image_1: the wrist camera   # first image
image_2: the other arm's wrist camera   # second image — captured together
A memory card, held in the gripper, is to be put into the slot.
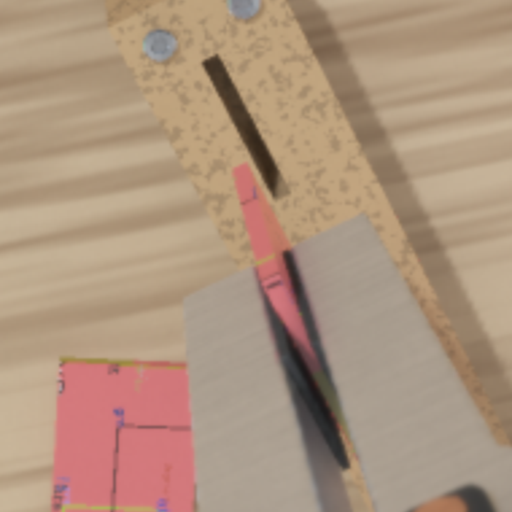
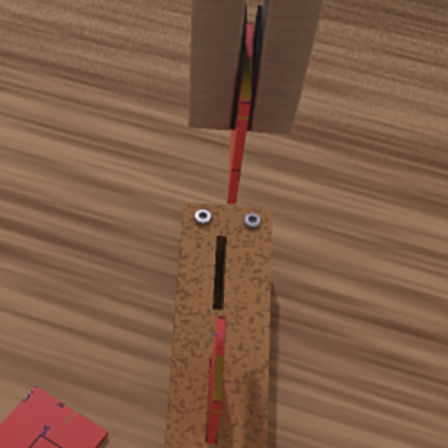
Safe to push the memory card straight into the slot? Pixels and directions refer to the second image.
Yes. It's lined up and straight, so push it straight in.
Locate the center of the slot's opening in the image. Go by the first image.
(246, 128)
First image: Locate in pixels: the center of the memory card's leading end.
(281, 245)
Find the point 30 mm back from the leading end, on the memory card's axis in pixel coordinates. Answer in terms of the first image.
(318, 363)
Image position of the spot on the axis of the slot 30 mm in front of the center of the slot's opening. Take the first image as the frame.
(272, 209)
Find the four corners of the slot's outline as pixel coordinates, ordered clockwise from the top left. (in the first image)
(200, 62), (218, 53), (291, 193), (274, 202)
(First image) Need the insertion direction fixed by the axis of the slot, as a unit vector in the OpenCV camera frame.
[0.00, -0.30, 0.95]
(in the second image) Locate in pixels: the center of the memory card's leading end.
(233, 165)
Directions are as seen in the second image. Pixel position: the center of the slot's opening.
(219, 272)
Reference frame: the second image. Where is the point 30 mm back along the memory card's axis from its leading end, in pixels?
(246, 67)
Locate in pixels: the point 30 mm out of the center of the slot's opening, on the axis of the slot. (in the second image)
(230, 195)
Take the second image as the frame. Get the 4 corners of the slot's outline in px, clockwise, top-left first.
(216, 235), (226, 236), (223, 310), (212, 309)
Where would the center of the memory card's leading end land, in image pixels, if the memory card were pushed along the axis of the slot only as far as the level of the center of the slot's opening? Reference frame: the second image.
(218, 272)
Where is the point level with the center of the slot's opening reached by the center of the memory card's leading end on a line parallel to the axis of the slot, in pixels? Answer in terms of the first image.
(245, 130)
